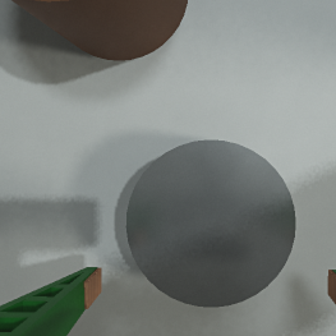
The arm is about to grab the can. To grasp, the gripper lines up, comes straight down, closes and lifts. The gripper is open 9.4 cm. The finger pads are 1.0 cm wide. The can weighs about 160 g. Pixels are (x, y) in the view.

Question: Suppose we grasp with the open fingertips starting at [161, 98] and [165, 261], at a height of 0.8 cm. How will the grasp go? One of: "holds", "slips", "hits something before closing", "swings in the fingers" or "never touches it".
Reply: hits something before closing
